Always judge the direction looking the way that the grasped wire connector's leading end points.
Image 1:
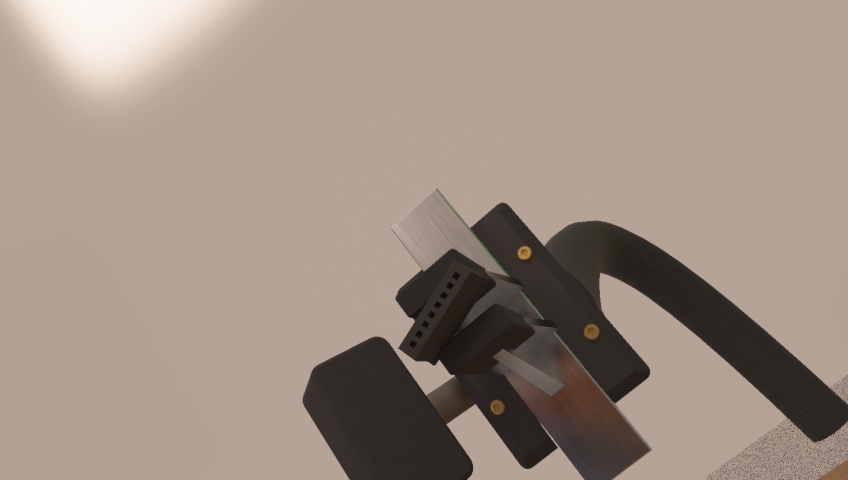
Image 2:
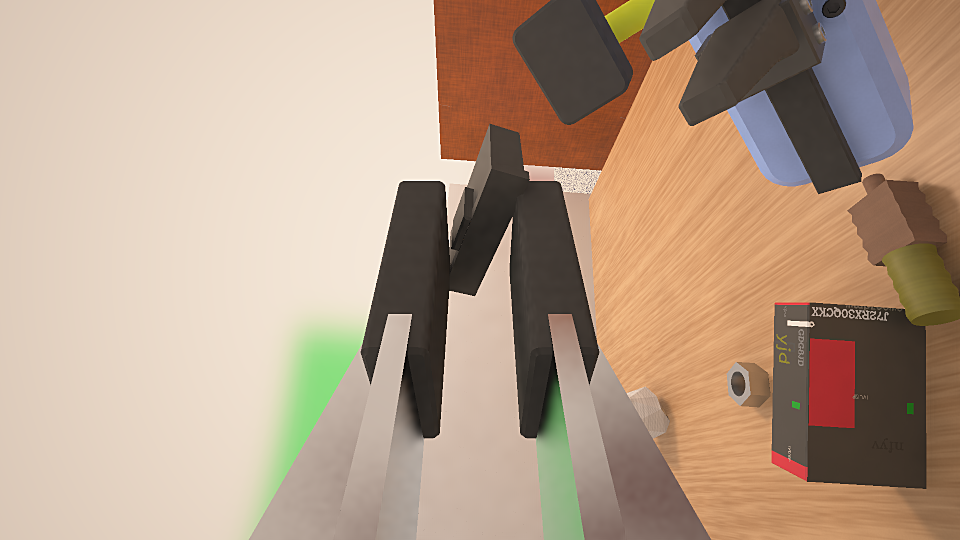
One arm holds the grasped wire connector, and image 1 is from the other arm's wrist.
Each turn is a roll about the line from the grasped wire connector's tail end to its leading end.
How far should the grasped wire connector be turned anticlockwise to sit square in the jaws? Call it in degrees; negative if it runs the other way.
18
